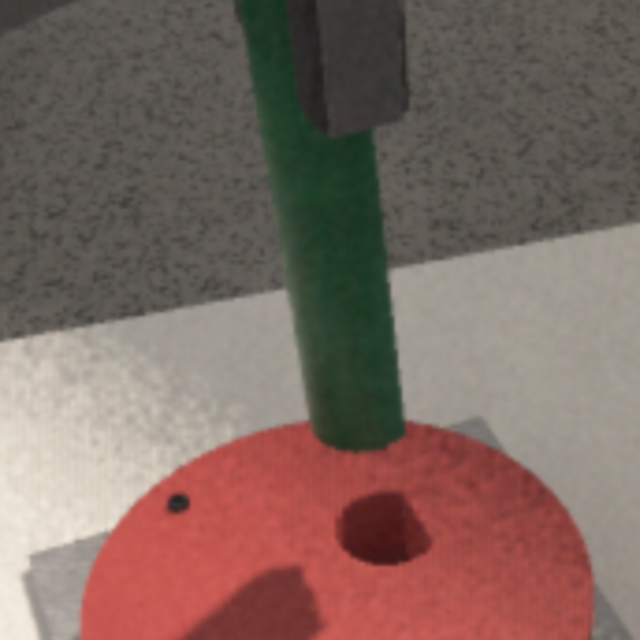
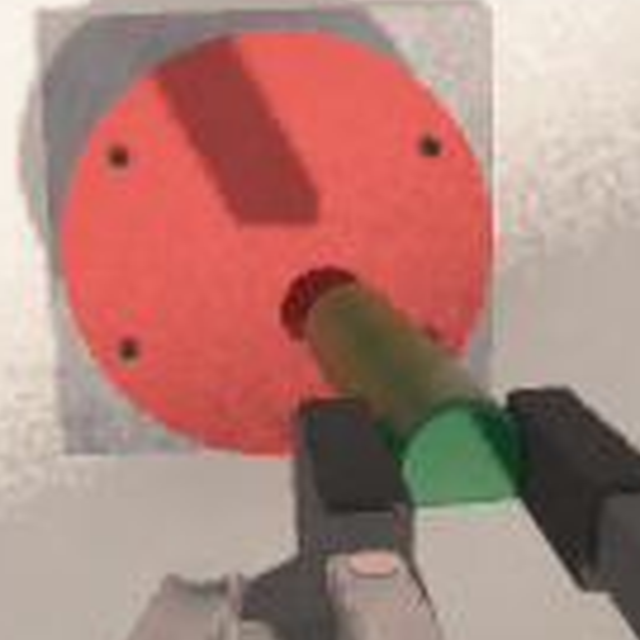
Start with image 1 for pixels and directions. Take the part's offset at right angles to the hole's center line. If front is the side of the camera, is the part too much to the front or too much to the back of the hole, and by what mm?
Too much to the back, 1.6 mm.
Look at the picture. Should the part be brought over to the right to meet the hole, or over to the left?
right
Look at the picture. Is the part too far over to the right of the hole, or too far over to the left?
left
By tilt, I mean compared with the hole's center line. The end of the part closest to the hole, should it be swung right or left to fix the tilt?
It should be swung left.
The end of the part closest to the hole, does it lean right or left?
It leans right.
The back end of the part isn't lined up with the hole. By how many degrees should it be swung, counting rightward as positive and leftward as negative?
+1.7°
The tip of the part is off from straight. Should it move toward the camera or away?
away
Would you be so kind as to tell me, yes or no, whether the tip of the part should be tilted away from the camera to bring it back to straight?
Yes
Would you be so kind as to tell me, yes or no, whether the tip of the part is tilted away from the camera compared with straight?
No
